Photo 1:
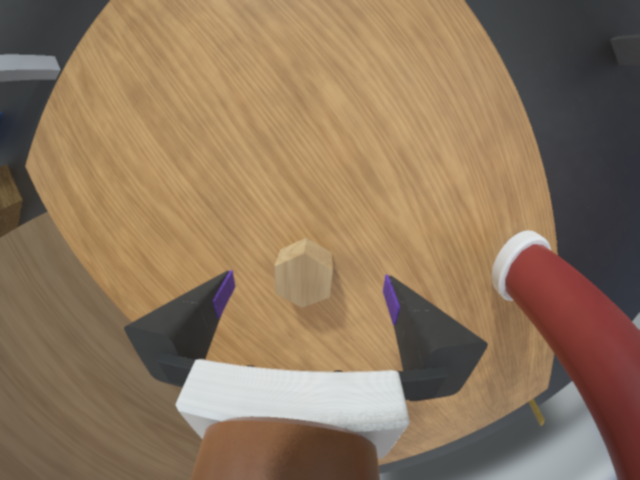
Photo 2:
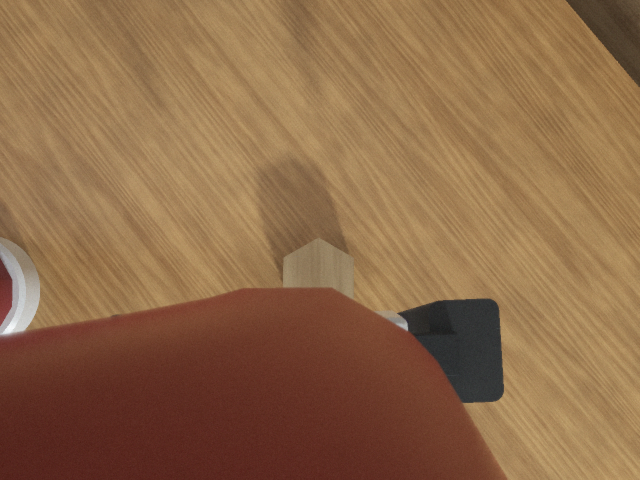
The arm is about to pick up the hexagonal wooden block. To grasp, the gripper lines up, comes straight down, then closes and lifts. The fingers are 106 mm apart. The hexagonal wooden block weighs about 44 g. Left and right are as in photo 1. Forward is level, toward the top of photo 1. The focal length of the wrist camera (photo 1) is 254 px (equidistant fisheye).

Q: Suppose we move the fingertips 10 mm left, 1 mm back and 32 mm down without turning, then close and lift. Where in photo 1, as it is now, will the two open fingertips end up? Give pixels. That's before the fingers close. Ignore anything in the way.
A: (235, 258) and (363, 261)

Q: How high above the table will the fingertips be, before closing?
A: 42 mm

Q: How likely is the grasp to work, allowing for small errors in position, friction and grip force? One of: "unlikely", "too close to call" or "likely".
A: unlikely
